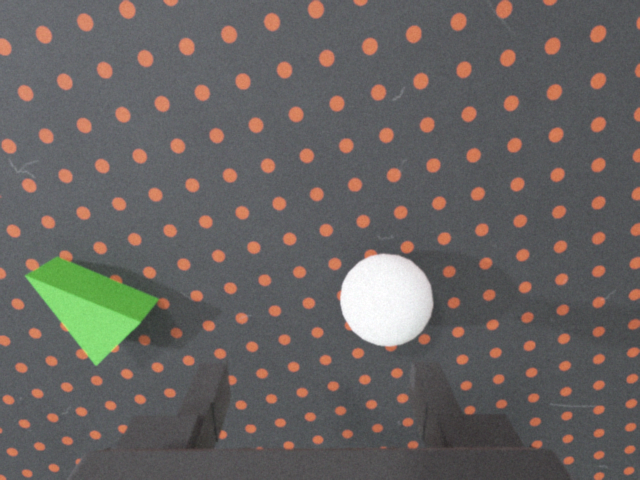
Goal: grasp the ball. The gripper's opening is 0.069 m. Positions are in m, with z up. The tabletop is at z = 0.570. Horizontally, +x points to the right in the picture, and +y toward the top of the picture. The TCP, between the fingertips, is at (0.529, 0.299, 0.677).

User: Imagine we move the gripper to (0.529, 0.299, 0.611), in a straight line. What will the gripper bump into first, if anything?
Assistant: The ball

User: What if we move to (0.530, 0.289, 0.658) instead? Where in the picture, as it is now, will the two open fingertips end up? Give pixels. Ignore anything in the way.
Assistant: (244, 366) and (402, 366)
